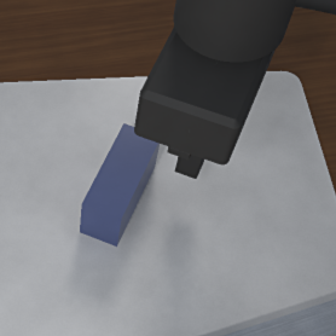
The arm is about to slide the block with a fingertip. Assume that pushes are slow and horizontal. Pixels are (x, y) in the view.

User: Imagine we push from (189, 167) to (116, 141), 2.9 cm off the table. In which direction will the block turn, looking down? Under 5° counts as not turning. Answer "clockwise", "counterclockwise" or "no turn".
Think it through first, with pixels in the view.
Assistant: In the view, it goes mostly left.
The center of mass is at (120, 184). Projected to the push's height, it's at (121, 175).
The push's line passes above the center of mass.
Pushing left, above the center of mass, turns it counterclockwise.
Answer: counterclockwise
